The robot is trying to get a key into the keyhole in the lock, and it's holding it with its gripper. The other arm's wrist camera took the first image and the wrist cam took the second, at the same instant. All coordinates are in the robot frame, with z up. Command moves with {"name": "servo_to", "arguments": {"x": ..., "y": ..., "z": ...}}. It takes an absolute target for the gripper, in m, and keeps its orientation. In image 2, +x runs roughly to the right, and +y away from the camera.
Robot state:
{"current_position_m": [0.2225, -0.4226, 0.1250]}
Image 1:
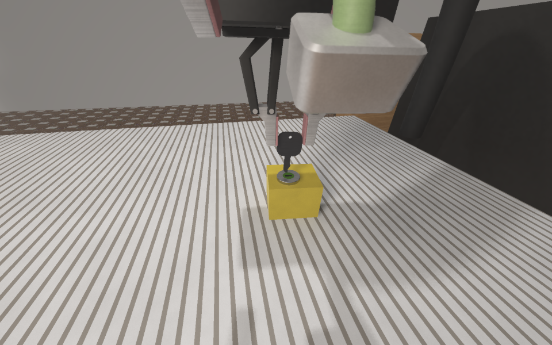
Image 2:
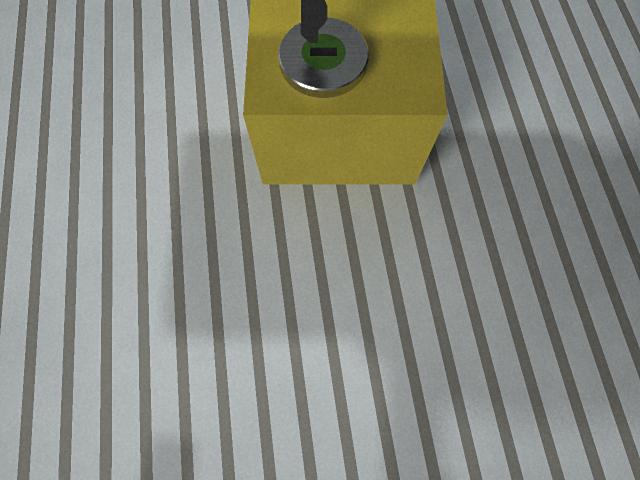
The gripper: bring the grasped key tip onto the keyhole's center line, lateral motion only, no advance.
{"name": "servo_to", "arguments": {"x": 0.2255, "y": -0.4222, "z": 0.1250}}
